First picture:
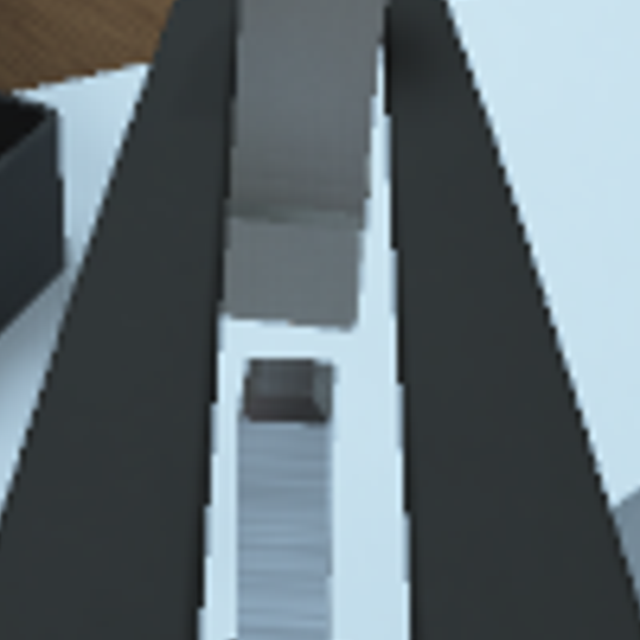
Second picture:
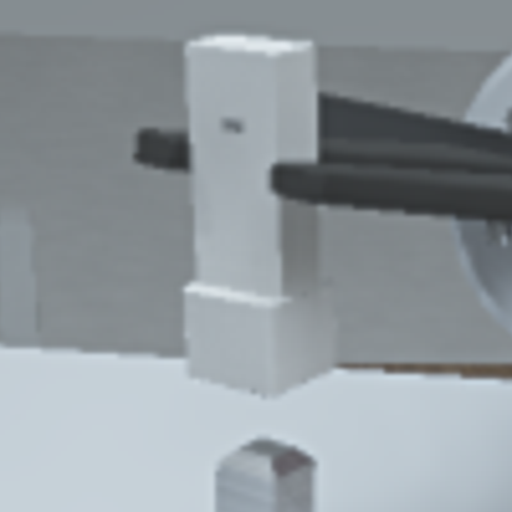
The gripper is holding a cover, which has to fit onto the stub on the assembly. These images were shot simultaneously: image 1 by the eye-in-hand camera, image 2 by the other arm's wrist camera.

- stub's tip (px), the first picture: (288, 376)
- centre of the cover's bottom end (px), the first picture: (290, 282)
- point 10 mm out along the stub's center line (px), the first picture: (288, 297)
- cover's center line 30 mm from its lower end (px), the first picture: (312, 25)
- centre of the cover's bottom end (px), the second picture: (261, 374)
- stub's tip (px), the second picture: (266, 447)
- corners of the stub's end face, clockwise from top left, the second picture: (237, 448), (262, 436), (296, 446), (271, 459)
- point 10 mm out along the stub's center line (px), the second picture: (268, 377)
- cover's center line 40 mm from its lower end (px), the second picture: (250, 59)
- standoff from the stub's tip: 10.8 mm
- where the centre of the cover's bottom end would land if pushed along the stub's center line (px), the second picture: (260, 450)
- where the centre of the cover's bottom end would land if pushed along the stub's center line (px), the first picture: (289, 367)

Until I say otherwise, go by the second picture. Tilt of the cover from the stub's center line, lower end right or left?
right

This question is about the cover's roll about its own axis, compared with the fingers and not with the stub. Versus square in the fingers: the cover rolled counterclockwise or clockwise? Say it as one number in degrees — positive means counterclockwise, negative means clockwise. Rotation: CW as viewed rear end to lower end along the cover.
-4

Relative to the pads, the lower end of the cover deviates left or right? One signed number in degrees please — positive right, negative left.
5

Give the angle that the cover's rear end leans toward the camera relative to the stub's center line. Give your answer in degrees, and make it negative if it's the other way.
-2

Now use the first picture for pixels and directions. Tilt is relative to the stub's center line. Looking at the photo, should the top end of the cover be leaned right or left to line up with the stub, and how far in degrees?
Left, 4°
